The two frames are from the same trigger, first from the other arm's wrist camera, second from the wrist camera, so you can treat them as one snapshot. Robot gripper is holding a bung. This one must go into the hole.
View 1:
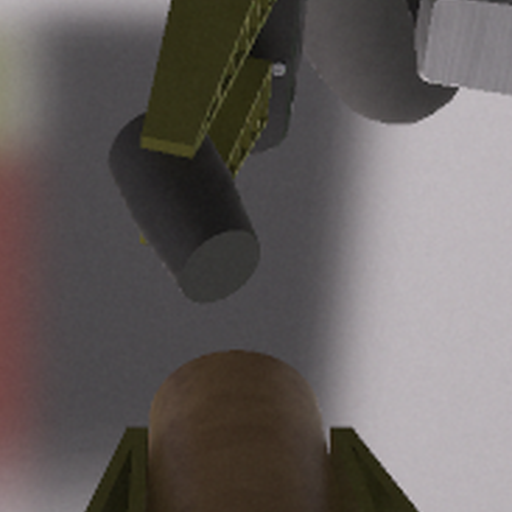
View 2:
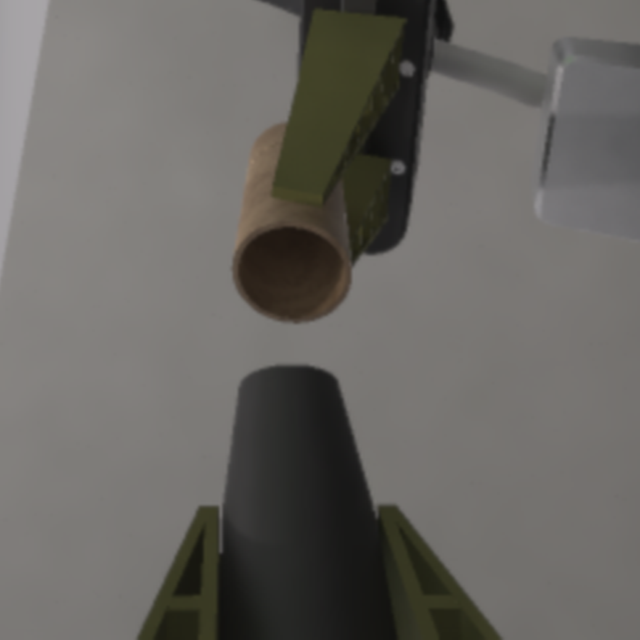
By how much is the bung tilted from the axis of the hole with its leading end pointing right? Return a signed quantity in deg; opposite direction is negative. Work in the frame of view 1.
+21.1
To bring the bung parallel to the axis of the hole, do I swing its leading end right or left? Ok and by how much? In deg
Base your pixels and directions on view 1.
left, 21.1 degrees
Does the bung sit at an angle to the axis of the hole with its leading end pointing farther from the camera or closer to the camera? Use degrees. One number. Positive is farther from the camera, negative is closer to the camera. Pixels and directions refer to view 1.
+8.9
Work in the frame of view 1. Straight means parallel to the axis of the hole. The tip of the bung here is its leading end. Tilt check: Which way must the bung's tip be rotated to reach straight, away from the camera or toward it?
The tip must be rotated 8.9° toward the camera.
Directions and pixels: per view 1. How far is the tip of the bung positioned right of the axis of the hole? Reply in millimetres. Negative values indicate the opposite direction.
0
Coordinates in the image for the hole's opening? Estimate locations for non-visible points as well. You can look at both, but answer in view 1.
(234, 419)
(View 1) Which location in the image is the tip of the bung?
(221, 267)
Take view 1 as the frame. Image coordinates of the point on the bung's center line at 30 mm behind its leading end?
(162, 159)
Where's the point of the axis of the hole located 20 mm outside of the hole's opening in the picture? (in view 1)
(224, 306)
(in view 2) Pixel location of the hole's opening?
(291, 273)
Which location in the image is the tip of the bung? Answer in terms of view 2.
(288, 387)
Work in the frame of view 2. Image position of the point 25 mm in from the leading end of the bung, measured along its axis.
(302, 585)
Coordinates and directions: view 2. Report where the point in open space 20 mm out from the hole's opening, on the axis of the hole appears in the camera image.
(289, 347)
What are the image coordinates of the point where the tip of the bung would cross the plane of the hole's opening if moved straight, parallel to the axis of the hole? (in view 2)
(291, 273)
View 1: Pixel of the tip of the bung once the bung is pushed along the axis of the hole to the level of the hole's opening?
(235, 419)
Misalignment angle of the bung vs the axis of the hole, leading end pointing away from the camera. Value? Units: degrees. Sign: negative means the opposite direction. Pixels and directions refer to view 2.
-22.1
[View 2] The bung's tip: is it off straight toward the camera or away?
Toward, by 22.1°.
